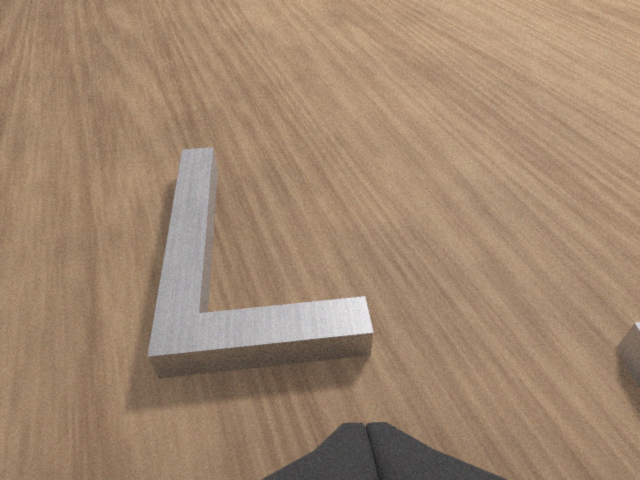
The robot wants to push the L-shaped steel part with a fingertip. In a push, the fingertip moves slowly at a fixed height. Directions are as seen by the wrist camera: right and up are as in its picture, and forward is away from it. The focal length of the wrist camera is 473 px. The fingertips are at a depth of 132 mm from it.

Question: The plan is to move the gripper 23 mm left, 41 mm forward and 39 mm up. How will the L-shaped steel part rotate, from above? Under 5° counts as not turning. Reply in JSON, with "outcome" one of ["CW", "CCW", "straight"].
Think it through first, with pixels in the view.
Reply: The push goes from (365, 444) to (290, 287).
In the view, it goes mostly up.
The center of mass is at (218, 268).
The push's line passes right of the center of mass.
Pushing up, right of the center of mass, turns it counterclockwise.
Answer: {"outcome": "CCW"}
